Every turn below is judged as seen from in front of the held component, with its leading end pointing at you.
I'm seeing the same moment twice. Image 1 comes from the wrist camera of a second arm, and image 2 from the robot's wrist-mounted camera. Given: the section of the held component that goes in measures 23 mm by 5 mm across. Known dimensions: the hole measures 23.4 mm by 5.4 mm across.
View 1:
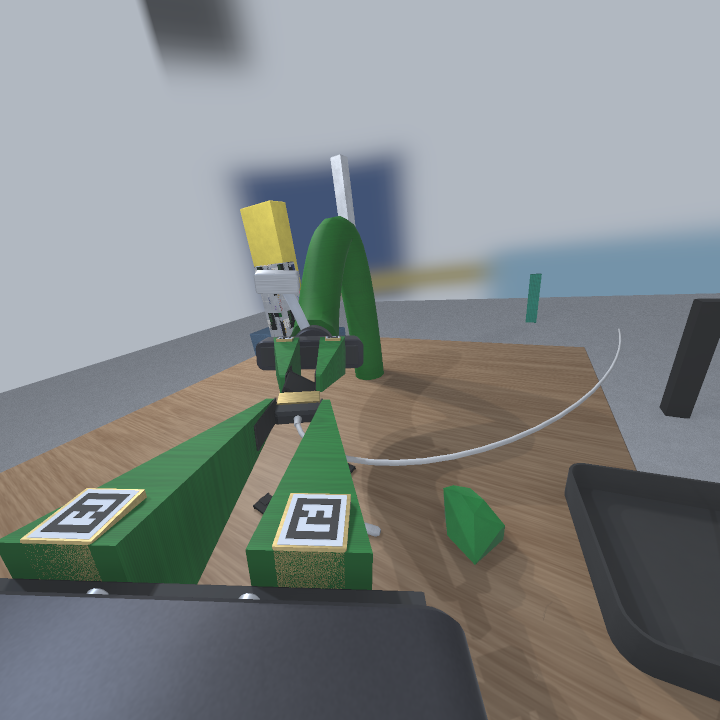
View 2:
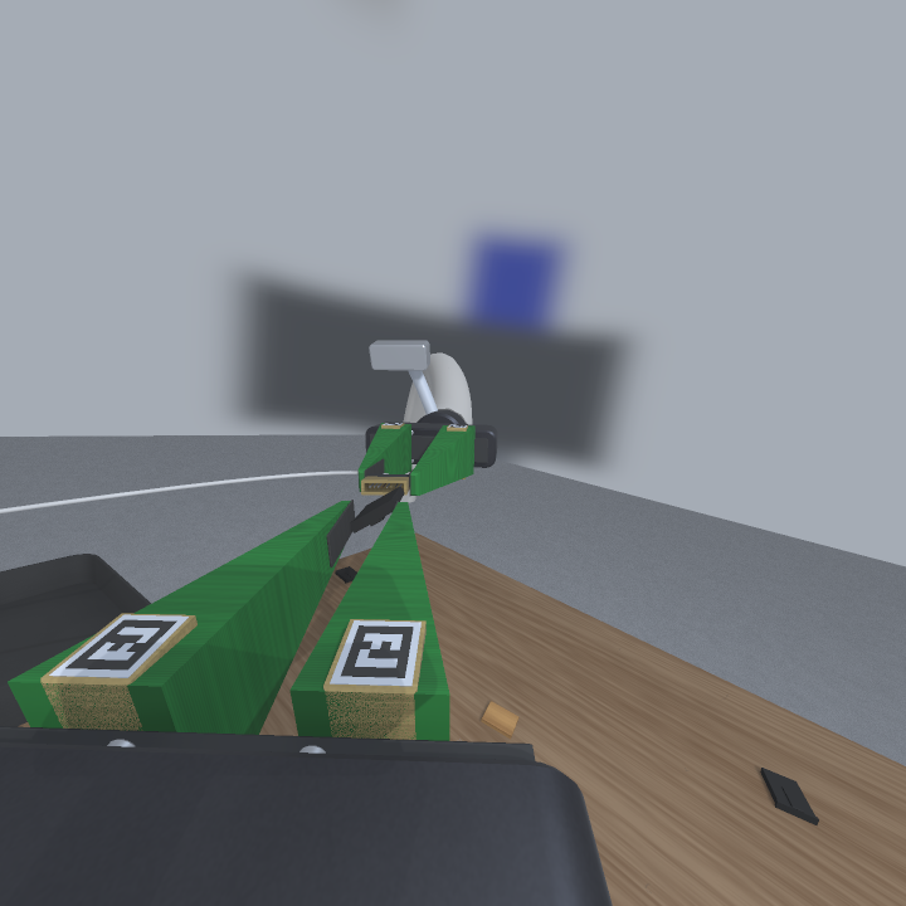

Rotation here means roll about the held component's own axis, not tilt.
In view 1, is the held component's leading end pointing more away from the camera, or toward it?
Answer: toward
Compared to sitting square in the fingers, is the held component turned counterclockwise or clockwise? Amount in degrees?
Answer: clockwise, 30.6 degrees
